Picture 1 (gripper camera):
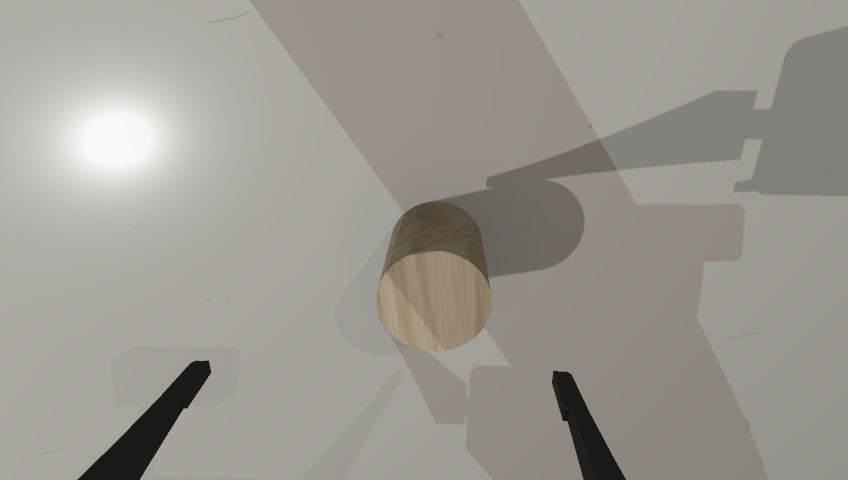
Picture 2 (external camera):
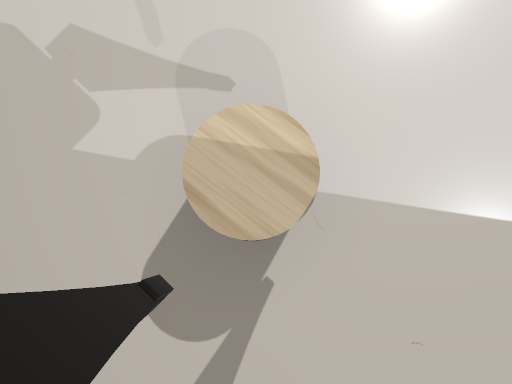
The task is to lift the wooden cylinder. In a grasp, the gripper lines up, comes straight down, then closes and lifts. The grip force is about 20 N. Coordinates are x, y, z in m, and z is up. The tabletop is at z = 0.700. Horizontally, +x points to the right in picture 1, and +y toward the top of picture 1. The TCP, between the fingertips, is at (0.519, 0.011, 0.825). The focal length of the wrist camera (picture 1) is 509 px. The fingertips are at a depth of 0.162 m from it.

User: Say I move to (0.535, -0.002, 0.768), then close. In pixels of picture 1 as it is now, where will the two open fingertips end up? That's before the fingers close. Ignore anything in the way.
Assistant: (306, 311) and (560, 318)

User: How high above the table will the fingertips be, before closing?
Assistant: 0.068 m

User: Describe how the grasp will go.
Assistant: The fingers miss it, and close on air.

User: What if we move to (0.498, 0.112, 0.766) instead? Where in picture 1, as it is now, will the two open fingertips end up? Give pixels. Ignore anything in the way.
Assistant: (175, 24) and (486, 26)

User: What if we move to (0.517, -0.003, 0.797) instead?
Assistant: (241, 353) and (527, 361)
